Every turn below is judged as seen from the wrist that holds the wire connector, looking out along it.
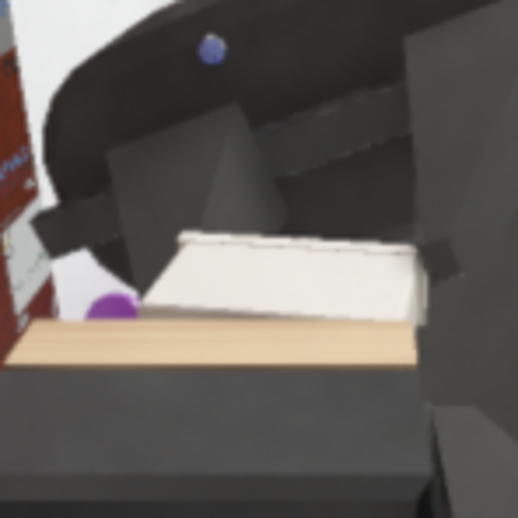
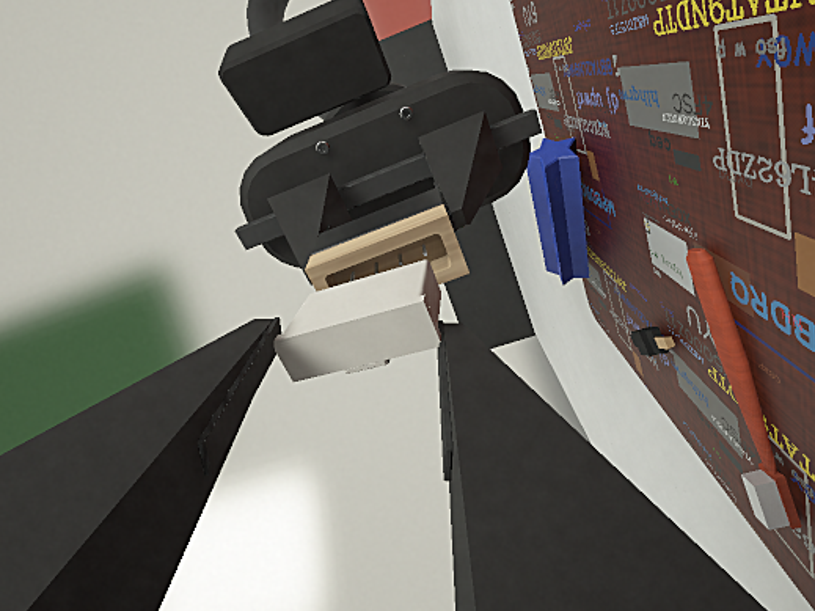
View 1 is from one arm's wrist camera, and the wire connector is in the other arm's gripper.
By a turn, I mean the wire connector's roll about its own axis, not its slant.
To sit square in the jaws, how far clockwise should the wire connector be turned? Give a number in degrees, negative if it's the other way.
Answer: 21
